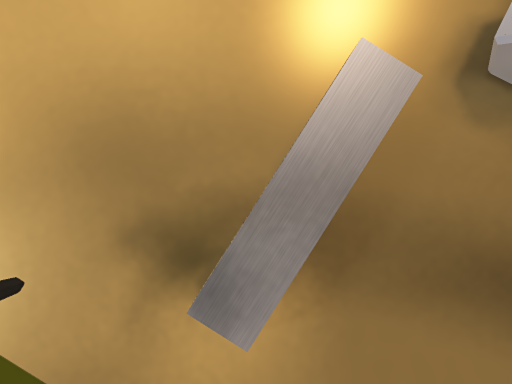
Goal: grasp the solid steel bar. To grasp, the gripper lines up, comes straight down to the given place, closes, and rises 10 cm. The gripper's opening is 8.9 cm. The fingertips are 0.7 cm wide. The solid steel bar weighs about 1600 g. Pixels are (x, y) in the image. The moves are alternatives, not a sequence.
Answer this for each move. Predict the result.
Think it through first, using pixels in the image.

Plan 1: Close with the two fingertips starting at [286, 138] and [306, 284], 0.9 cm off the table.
Way in: clear.
The fingers overlap it by 2.0 cm from their tips.
They meet a corner or a slope.
That's too steep for friction to hold.
Answer: It slips out of the fingers as they lift.

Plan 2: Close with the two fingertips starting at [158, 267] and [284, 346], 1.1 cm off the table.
Way in: clear.
The fingers overlap it by 1.8 cm from their tips.
Width at the pads: 3.9 cm
Once gripped, the pads press on it head-on.
Weight: about 1600 g
Center of mass: [301, 194], 8.2 cm horizontally from the middle of where it's gripped
That's more twist than the pads can resist.
Answer: It swings in the fingers, since they grip too far from its center of mass.
